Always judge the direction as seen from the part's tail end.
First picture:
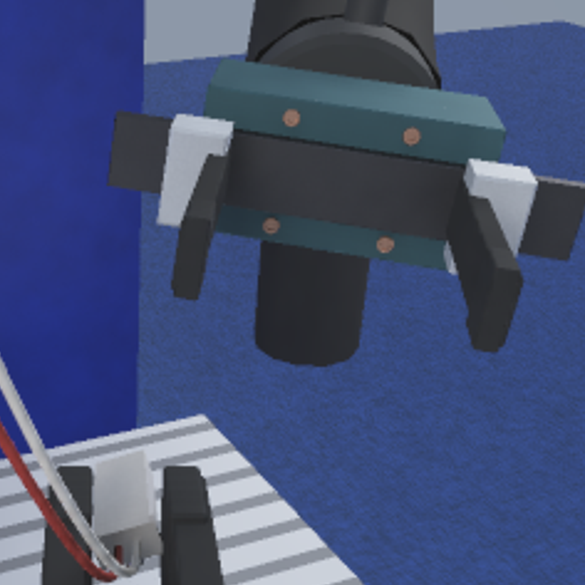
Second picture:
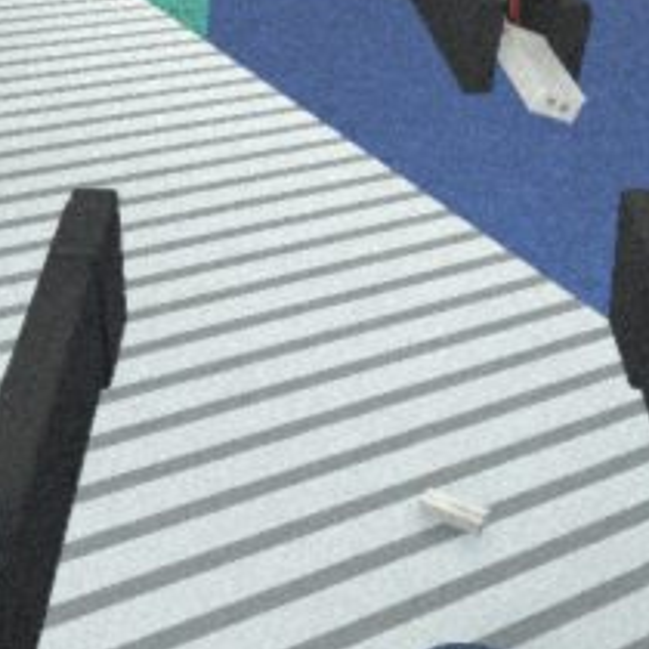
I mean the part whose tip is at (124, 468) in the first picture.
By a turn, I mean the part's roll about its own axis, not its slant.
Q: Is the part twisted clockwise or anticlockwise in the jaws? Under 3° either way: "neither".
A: anticlockwise
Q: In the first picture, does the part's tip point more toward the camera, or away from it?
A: away
